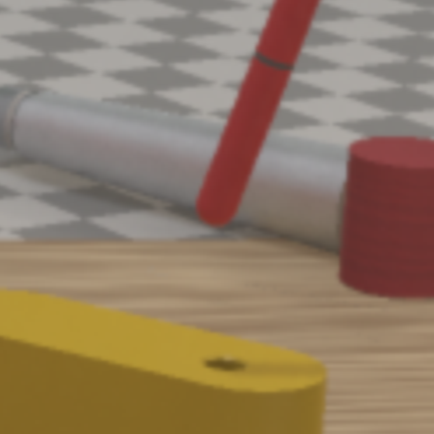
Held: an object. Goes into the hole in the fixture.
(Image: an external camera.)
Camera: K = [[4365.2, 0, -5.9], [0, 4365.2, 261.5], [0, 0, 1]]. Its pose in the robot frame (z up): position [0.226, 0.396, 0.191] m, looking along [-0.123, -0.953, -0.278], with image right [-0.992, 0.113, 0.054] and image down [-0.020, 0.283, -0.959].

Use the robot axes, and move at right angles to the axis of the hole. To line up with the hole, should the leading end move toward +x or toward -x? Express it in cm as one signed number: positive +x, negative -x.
-0.4
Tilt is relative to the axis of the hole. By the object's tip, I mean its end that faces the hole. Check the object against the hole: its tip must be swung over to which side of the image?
Right
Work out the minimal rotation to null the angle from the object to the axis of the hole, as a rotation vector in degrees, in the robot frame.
[6, 16, 0]
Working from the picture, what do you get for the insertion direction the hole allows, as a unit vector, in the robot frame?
[0.00, 0.00, -1.00]
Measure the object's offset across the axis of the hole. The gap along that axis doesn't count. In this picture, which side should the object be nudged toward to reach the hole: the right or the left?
It should be nudged toward the right.
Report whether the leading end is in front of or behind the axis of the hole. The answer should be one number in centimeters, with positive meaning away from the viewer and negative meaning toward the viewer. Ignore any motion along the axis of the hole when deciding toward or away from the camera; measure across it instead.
-0.5
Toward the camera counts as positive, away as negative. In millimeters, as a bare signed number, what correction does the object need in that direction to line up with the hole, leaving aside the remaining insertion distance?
-5
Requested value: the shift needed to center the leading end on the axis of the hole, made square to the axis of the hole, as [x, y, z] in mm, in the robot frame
[-4.0, -4.5, 0.0]
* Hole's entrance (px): (224, 362)
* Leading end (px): (209, 223)
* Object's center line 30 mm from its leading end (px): (294, 8)
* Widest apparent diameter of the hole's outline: 43 px
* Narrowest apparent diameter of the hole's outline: 13 px
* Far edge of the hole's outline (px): (224, 356)
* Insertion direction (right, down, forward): [-0.05, 0.96, 0.28]
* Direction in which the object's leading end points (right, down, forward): [-0.33, 0.88, 0.33]
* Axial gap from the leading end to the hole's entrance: 2.0 cm
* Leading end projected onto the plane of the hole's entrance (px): (199, 372)
